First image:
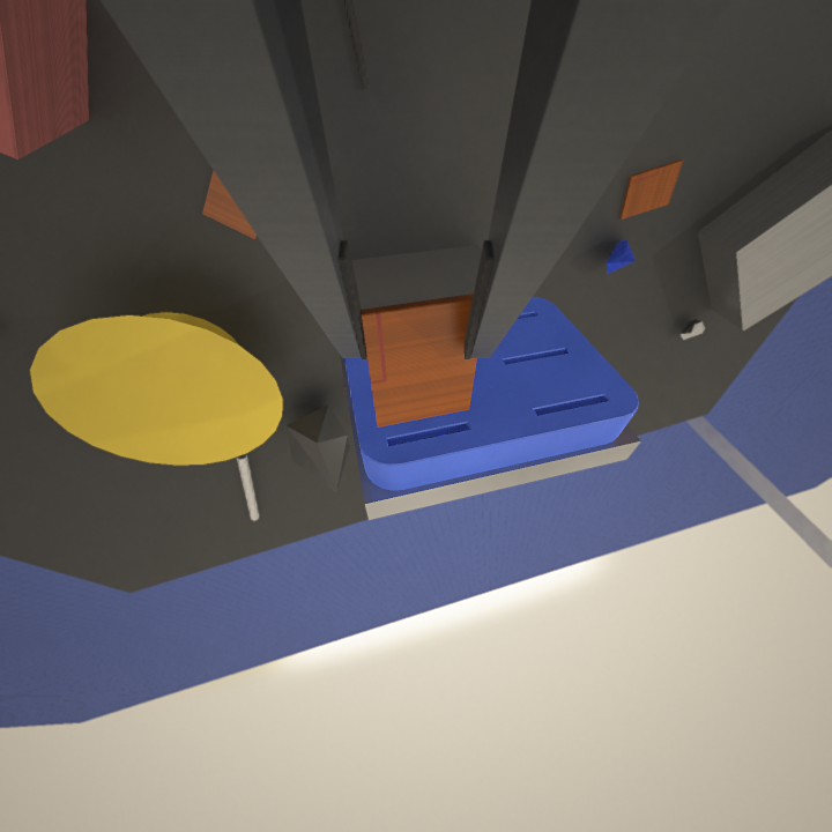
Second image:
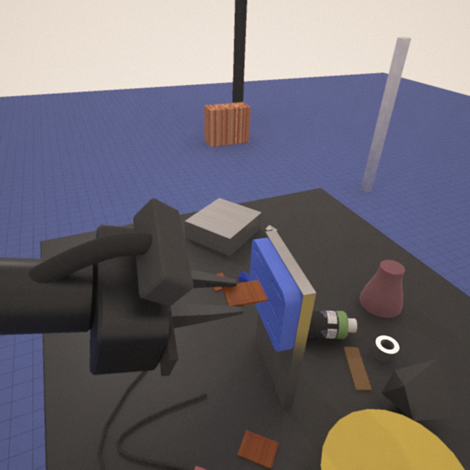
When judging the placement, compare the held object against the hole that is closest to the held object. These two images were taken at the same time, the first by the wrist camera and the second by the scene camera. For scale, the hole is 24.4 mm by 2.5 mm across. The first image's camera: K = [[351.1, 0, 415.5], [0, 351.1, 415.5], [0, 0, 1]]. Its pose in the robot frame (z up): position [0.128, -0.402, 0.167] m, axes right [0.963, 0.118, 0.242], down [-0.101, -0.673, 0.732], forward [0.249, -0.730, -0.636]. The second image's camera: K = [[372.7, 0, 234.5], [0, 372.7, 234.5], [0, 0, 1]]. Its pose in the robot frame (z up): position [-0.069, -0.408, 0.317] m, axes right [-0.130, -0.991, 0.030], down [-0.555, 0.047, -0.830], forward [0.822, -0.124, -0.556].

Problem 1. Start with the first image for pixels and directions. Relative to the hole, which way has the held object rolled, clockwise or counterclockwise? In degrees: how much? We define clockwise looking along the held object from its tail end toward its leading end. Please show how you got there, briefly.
Across its leading end, its midline runs from [377, 424] to [467, 407]
Matched to the hole, that would run from [377, 424] to [467, 407]
So it's rolled about 0°
=> 0°
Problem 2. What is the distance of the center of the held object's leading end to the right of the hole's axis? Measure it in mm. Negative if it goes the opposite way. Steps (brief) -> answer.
Leading end at [423, 415], hole at [428, 433]
Gap along the axis ≈ 12.6 mm
Pushed straight in, it lands at [423, 444]
Its miss has a component of 5.6 px left
Scale that way ≈ 3.49 px/mm
Offset = 5.6 / 3.49 = 1.6 mm
=> -1.6
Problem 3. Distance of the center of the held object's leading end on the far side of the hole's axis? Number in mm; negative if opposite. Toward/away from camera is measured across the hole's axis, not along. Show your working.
The first image: leading end at [423, 415], hole at [428, 433]
The second image: leading end at [263, 290], hole at [276, 289]
Let g be the gap along the axis, d the offset away from the first image's camera, and s the offset to the right in the first image
s ≈ -1.6 mm
In the first image it looks 4.4 mm out along the axis: 0.62 g + 0.79 d + 0.01 s = 4.4
In the second image it looks 10.5 mm out along the axis: 0.95 g + 0.27 d + 0.16 s = 10.5
Solving: g = 12.5 mm, d = -4.2 mm
=> -4.2
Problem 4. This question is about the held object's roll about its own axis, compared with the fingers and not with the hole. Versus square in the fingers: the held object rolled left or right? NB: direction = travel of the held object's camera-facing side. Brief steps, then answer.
Across its leading end, its midline runs from [377, 424] to [467, 407]
Square in the fingers, that would run from [376, 416] to [470, 415]
So it's rolled about 14° right
=> Right
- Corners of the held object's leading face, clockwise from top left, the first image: [376, 421], [466, 404], [469, 410], [377, 428]
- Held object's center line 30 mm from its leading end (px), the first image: [424, 312]
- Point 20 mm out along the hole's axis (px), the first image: [430, 383]
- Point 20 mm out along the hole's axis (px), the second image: [253, 292]
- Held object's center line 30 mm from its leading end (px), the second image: [227, 296]
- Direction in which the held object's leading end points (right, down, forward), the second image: [0.97, -0.13, 0.23]
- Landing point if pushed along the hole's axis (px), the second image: [277, 287]
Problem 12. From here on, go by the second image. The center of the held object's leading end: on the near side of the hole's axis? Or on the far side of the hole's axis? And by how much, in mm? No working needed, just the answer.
Near side, 4.4 mm
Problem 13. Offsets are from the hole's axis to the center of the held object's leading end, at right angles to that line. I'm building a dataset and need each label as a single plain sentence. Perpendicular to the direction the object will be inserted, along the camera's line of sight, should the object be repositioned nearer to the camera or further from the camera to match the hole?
It should be repositioned further from the camera.
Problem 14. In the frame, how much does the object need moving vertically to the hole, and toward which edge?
0.7 mm, toward the bottom edge
